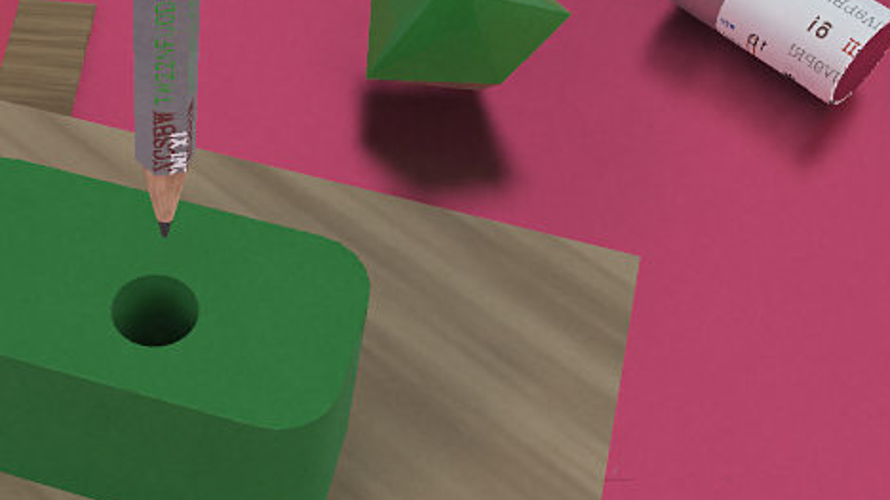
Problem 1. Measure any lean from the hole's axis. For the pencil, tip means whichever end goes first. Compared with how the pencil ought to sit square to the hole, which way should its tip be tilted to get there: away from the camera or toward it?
Away from the camera
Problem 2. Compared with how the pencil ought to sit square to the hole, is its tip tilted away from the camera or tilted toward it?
Toward it
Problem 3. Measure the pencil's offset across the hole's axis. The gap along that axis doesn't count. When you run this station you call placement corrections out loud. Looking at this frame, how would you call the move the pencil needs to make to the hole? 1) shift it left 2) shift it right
1
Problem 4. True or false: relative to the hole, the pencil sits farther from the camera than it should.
False
